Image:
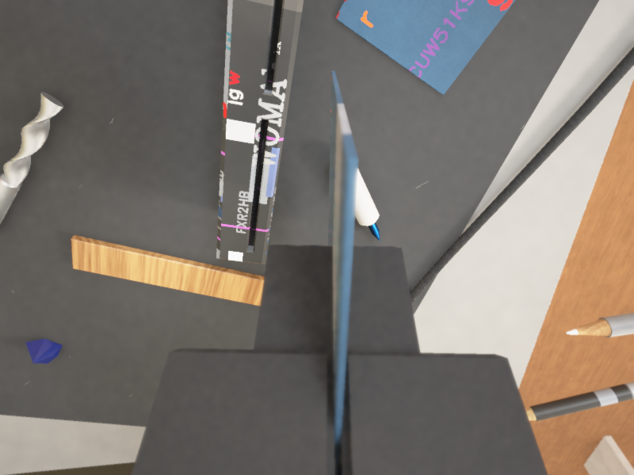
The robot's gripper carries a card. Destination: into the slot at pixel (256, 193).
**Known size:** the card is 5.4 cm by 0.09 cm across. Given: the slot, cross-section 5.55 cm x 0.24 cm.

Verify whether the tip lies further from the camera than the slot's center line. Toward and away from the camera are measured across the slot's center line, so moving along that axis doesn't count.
no
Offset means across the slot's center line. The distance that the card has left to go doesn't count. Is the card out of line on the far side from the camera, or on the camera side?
On the camera side, 19 mm.
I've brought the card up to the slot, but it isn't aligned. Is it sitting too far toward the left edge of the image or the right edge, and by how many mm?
The right edge, 25 mm
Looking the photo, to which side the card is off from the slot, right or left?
Right
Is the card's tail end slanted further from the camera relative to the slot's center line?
no
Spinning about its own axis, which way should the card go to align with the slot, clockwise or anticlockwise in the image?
It should go clockwise.
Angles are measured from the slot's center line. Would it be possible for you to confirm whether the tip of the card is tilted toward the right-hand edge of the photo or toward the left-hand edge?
It is tilted toward the right-hand edge.
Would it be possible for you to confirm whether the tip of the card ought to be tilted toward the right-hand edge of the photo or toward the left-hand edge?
It ought to be tilted toward the left-hand edge.
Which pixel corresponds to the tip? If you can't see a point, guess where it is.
[331, 162]
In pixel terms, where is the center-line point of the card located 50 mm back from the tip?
[334, 238]
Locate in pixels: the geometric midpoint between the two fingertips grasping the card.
[334, 258]
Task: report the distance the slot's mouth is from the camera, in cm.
13.7 cm
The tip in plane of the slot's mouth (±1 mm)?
no
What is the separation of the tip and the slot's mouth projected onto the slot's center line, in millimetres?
11 mm
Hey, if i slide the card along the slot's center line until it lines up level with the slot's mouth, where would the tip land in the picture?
[328, 149]
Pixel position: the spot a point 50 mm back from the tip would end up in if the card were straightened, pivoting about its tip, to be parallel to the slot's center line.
[347, 261]
